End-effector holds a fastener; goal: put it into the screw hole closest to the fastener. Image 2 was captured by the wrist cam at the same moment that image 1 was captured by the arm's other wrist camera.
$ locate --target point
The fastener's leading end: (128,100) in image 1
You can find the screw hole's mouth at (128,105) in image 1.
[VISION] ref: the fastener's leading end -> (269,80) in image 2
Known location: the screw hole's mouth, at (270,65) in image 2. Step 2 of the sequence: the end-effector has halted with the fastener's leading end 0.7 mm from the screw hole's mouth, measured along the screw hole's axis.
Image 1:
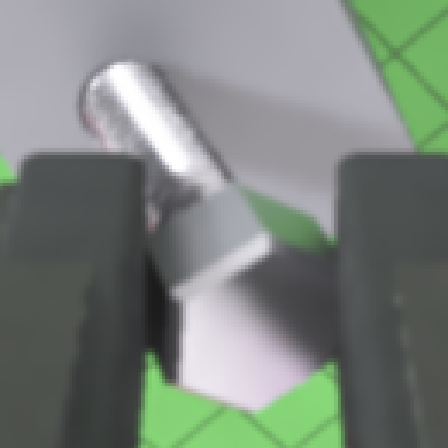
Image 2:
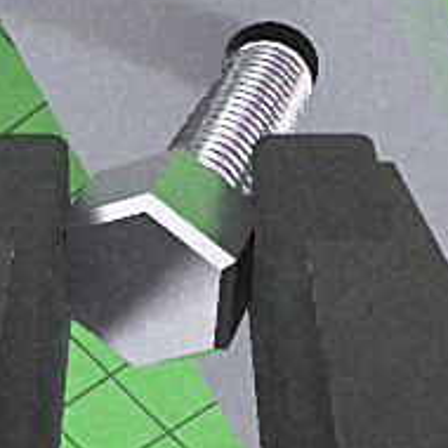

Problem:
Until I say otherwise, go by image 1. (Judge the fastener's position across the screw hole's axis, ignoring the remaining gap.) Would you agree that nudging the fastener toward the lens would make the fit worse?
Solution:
Yes

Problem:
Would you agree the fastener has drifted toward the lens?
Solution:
Yes

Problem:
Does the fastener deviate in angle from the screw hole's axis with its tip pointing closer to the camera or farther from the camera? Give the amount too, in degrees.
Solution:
closer, 1.4°

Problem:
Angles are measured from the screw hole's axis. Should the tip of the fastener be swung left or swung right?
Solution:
It should be swung right.

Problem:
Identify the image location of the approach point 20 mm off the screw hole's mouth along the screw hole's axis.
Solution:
(145,278)

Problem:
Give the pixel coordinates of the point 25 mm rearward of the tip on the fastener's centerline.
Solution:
(256,322)

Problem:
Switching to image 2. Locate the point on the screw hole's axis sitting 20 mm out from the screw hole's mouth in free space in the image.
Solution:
(253,226)

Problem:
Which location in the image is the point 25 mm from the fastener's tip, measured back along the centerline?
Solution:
(145,280)

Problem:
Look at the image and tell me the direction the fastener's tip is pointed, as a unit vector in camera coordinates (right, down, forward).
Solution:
[0.32, -0.37, 0.87]

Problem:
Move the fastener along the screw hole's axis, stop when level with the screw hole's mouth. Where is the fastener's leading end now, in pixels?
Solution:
(270,75)

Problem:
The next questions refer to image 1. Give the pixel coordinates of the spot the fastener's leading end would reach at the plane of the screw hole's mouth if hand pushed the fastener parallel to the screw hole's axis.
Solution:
(127,95)
